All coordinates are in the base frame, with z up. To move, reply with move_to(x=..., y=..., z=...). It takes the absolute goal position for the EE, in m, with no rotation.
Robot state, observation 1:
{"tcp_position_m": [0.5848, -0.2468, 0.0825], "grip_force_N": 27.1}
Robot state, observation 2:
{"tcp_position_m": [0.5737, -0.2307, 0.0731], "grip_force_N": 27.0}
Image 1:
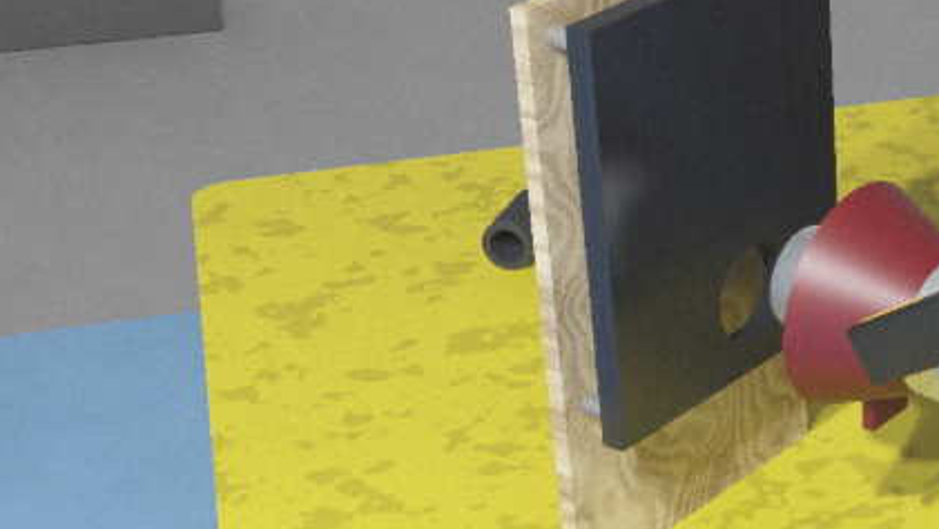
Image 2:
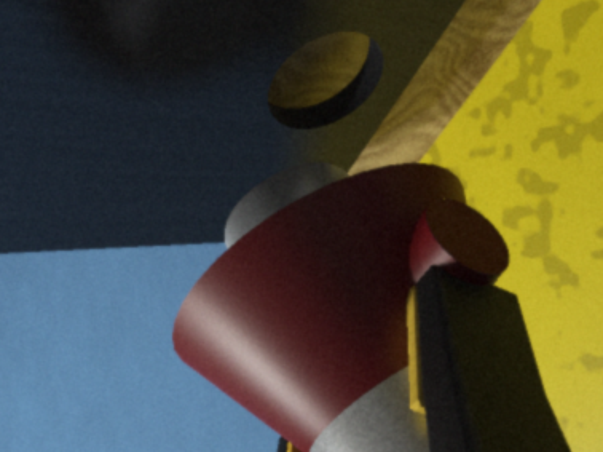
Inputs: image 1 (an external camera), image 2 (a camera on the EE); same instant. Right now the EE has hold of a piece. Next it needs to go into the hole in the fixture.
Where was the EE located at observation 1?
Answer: [0.5848, -0.2468, 0.0825]

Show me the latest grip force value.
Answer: 27.0 N

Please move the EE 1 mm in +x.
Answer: move_to(x=0.5747, y=-0.2307, z=0.0731)
